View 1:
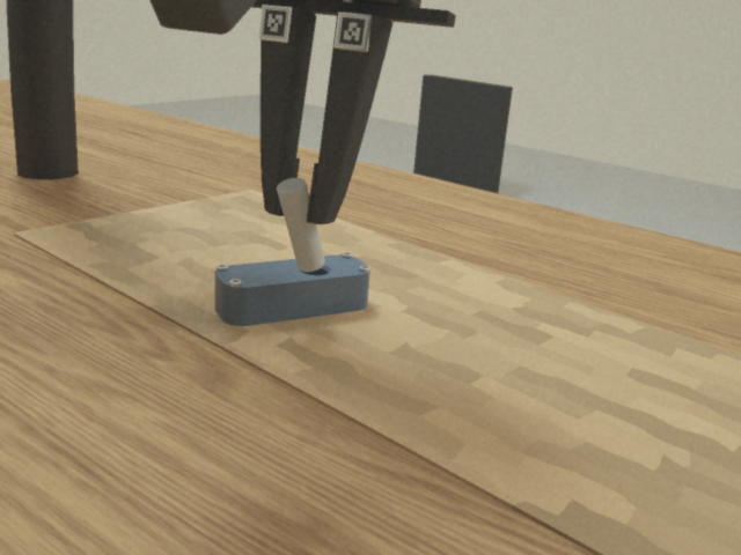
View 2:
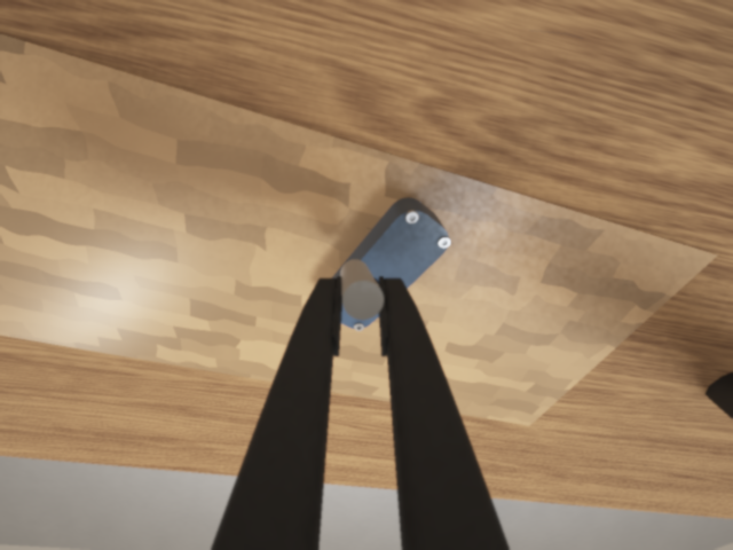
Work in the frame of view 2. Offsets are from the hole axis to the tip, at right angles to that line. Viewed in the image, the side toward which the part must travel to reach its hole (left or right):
Right
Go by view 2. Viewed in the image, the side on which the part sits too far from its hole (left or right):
Left
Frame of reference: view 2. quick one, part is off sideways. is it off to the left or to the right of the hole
to the left
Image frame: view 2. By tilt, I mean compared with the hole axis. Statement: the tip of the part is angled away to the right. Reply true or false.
false
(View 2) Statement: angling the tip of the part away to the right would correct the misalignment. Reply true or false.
true
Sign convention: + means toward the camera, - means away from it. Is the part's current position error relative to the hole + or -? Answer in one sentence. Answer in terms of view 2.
The error is +.
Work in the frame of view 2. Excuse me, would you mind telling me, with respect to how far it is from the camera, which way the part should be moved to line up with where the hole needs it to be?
Farther from the camera
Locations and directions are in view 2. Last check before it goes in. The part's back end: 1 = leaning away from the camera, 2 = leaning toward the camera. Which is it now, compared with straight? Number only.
2
